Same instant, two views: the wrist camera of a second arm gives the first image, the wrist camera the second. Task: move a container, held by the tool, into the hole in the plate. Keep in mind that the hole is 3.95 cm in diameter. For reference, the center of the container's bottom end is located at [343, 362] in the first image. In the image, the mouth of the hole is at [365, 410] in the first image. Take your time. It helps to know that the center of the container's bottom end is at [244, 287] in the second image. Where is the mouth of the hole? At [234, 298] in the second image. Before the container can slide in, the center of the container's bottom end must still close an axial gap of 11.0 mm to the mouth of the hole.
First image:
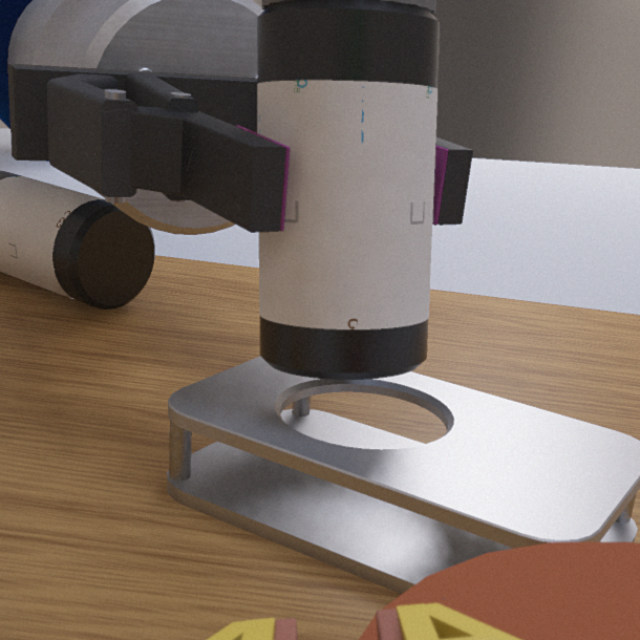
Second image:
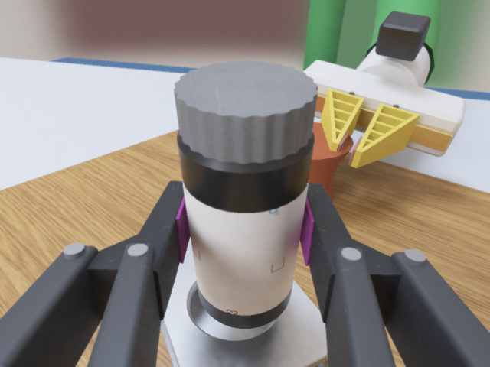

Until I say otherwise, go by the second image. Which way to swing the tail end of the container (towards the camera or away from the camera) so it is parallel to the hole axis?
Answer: Away

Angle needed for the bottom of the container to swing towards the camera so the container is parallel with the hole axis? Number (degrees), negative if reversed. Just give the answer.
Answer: 8

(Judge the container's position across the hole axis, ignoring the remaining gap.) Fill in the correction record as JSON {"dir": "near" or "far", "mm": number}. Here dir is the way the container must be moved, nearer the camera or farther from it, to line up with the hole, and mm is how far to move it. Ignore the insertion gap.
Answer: {"dir": "far", "mm": 4.1}

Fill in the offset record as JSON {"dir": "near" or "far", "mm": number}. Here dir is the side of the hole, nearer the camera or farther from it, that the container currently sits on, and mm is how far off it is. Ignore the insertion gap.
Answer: {"dir": "near", "mm": 4.1}

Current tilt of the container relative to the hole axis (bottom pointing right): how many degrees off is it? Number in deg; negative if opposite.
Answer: 1
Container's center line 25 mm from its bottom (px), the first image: [345, 252]
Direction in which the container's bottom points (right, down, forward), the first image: [-0.02, 0.97, 0.26]
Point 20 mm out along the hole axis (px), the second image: [234, 264]
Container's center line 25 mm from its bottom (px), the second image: [245, 247]
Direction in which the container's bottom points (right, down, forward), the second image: [0.00, 0.78, 0.62]
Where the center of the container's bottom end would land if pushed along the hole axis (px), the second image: [244, 305]
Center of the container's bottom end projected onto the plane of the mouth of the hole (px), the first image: [339, 406]

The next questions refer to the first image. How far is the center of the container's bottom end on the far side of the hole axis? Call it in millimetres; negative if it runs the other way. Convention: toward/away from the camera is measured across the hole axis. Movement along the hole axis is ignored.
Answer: 0.8

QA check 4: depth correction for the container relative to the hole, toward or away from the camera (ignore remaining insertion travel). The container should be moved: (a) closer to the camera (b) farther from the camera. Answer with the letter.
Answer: a
